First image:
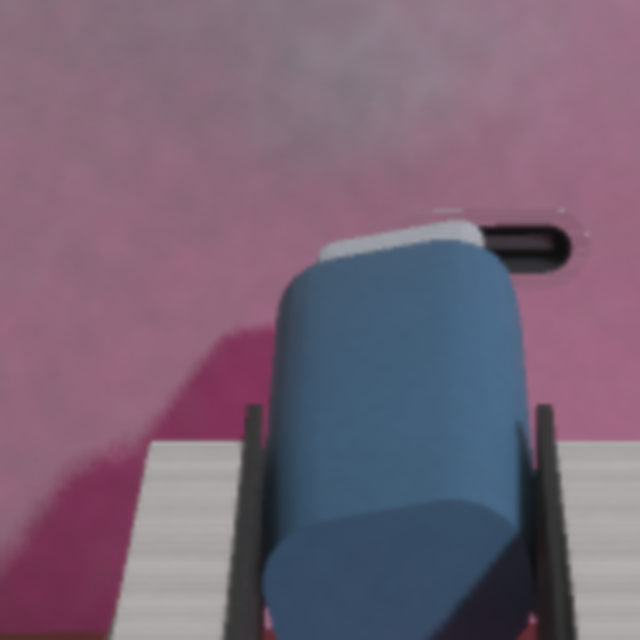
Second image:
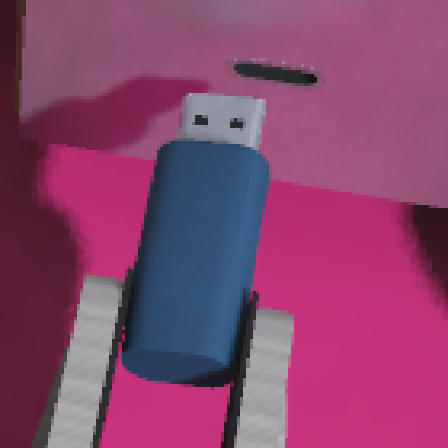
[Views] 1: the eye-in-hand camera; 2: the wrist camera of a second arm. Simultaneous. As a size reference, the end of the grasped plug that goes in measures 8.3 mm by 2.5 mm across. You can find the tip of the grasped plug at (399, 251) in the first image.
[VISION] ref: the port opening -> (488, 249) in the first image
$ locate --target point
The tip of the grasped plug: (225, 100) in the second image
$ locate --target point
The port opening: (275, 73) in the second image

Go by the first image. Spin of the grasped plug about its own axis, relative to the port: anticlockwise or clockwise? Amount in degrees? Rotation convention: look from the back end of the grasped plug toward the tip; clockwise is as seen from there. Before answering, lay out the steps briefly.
Across its tip, its midline runs from (317, 266) to (481, 236)
Matched to the port, that would run from (315, 251) to (483, 251)
So it's rolled about 11° anticlockwise
Answer: Anticlockwise, 11°
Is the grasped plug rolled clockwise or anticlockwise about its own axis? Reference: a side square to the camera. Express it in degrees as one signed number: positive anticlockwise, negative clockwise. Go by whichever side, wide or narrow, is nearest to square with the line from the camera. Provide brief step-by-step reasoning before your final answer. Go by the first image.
Across its tip, its midline runs from (317, 266) to (481, 236)
Square to the camera, that would run from (315, 251) to (483, 251)
So it's rolled about 11° anticlockwise
Answer: 11
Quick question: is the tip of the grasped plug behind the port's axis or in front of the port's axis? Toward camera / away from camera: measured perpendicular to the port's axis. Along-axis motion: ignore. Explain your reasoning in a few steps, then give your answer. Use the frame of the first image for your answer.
The first image: tip at (399, 251), port at (488, 249)
The second image: tip at (225, 100), port at (275, 73)
Let g be the gap along the axis, d the offset away from the first image's camera, and s the offset to the right in the first image
s ≈ -4.4 mm
In the first image it looks -0.5 mm out along the axis: 0.45 g + 0.89 d + 0.03 s = -0.5
In the second image it looks 3.2 mm out along the axis: 0.86 g + 0.52 d - 0.02 s = 3.2
Solving: g = 5.6 mm, d = -3.2 mm
Answer: In front
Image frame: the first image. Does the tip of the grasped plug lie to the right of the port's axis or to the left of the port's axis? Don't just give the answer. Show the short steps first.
Tip at (399, 251), port at (488, 249)
Gap along the axis ≈ 5.7 mm
Pushed straight in, it lands at (395, 201)
Its miss has a component of 87.0 px to the left
Scale that way ≈ 19.6 px/mm
Offset = 87.0 / 19.6 = 4.4 mm
Answer: Left
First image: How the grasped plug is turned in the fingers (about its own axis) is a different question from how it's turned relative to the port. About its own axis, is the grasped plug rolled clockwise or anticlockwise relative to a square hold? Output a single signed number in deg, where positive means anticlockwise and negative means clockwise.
11
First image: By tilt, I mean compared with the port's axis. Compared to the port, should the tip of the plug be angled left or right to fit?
Left.
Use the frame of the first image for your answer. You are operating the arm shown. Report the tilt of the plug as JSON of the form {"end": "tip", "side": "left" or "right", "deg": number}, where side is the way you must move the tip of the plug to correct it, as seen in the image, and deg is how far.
{"end": "tip", "side": "left", "deg": 2}
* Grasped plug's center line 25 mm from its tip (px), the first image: (399, 528)
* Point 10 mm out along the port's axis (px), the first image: (501, 342)
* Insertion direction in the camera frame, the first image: [-0.03, -0.36, 0.93]
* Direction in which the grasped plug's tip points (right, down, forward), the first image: [0.00, -0.36, 0.93]
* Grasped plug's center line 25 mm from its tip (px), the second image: (184, 324)
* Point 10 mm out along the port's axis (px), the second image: (263, 158)
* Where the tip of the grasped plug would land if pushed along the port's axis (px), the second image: (232, 52)
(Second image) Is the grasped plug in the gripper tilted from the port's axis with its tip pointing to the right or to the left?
Right
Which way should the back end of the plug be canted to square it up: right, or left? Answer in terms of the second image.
It should be canted right.
